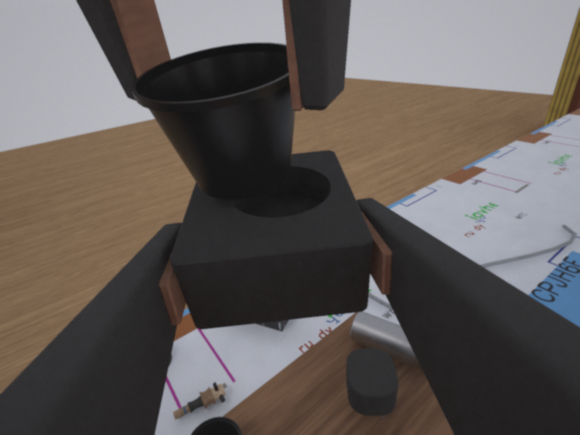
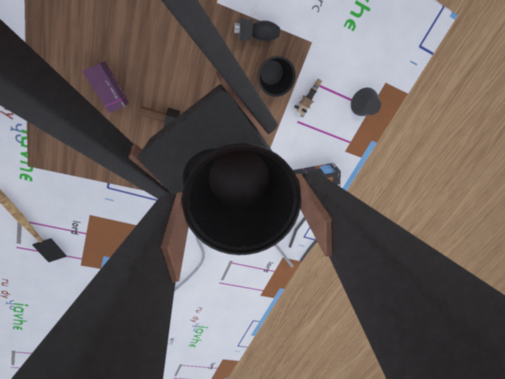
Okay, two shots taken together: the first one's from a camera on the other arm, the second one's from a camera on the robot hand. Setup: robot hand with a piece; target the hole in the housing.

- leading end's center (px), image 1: (244,170)
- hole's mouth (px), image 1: (280,188)
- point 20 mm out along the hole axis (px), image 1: (273,128)
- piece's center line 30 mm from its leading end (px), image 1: (220,74)
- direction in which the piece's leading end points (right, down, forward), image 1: [0.12, 0.74, 0.66]
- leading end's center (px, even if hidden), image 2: (239,178)
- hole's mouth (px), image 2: (216,180)
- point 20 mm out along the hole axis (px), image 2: (216,199)
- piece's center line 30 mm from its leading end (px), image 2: (242,201)
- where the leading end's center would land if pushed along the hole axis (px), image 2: (238,173)
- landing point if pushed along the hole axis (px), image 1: (247,187)
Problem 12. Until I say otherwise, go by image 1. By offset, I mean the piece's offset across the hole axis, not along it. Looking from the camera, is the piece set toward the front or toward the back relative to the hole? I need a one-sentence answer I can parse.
It is set toward the back.
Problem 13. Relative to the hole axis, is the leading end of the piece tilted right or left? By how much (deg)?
right, 3 deg
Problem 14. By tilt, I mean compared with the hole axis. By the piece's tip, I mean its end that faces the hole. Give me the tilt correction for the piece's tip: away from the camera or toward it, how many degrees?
Toward the camera, 6°
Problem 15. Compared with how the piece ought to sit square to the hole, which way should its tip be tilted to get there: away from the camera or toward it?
Toward it
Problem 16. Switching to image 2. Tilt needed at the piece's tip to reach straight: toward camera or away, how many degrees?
Toward, 7°
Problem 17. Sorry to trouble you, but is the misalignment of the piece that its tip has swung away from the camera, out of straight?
Yes
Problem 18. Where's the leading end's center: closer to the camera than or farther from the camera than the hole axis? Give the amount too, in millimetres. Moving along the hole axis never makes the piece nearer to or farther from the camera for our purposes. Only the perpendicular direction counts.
closer, 3 mm
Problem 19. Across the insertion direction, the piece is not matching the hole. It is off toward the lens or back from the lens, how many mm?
Toward the lens, 3 mm.
